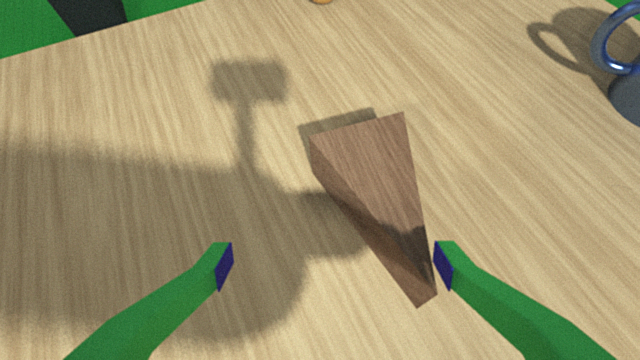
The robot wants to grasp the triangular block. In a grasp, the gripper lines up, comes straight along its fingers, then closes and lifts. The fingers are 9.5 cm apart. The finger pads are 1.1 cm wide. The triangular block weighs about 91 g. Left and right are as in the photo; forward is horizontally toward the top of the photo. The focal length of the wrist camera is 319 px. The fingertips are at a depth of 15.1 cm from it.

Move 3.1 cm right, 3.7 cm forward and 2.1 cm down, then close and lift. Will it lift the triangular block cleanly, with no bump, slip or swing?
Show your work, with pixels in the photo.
Open fingertips: (302, 201) and (465, 199)
Their height above the table: 3.1 cm
Way in: clear.
The fingers overlap it by 2.6 cm from their tips.
Width at the pads: 3.6 cm
Once gripped, the pads press on it about 15° from head-on.
Weight: about 91 g
Center of mass: (374, 187)
The pads can hold that.
Answer: Yes.
